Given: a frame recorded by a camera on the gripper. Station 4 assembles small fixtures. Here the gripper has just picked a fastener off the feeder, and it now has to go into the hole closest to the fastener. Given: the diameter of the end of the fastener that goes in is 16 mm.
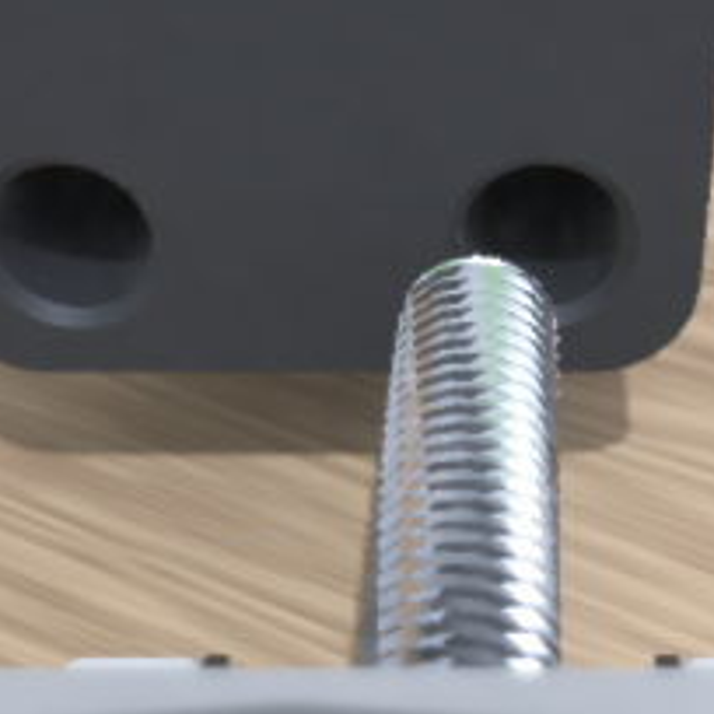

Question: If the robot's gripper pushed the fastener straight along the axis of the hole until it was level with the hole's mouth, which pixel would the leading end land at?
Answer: (477, 280)

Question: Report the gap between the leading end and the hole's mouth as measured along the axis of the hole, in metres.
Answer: 0.0079 m

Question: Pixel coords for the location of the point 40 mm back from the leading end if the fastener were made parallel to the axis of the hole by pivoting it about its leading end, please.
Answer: (478, 585)

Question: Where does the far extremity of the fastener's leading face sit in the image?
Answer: (480, 380)

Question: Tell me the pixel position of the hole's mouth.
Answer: (542, 245)

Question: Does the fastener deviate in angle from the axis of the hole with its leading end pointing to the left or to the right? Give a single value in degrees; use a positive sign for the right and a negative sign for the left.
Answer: 2

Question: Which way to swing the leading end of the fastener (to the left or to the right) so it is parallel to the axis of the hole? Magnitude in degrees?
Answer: left, 2°

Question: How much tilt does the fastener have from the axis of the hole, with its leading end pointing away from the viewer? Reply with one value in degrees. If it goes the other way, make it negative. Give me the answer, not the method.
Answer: -1

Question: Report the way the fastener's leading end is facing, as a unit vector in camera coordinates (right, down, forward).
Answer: [0.03, -0.64, 0.77]

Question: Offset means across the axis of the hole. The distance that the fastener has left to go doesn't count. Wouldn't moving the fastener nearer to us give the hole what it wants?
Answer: Yes

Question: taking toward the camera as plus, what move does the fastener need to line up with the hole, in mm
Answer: +3.7 mm

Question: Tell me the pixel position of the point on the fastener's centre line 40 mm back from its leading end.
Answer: (462, 593)

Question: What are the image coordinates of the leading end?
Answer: (477, 320)

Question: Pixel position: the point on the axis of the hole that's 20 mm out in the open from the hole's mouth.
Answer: (549, 352)

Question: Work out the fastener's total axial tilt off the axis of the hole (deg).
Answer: 2°
